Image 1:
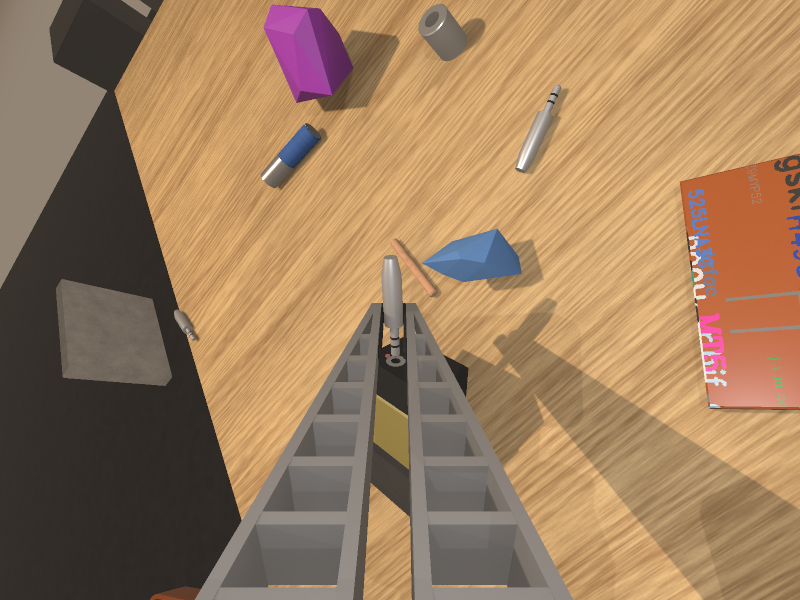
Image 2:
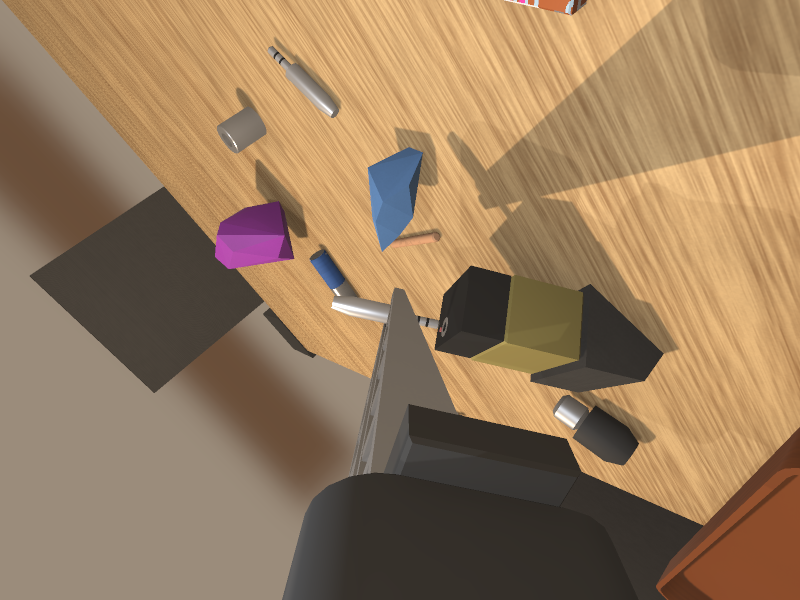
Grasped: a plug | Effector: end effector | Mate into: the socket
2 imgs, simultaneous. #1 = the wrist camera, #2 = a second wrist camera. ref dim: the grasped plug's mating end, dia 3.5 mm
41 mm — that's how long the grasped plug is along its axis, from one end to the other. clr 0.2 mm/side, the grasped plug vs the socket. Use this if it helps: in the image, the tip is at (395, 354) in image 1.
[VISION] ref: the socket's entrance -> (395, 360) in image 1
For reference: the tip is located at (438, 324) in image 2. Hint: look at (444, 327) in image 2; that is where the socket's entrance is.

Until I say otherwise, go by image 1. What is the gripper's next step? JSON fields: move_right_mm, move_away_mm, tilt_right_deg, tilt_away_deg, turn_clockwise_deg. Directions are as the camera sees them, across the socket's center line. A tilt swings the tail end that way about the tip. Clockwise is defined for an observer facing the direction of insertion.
{"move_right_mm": 0.1, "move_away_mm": -0.8, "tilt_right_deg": 2, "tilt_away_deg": -2, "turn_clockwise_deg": 0}
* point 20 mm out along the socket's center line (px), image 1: (395, 317)
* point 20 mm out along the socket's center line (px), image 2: (394, 314)
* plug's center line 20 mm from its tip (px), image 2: (387, 313)
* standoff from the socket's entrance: 2 mm
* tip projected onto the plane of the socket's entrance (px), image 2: (444, 326)
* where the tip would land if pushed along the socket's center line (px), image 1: (395, 359)
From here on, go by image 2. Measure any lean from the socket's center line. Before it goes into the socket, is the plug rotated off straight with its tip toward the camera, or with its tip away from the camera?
It's rotated with its tip toward the camera.
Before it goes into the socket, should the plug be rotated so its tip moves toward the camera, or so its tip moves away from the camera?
It should be rotated so its tip moves away from the camera.
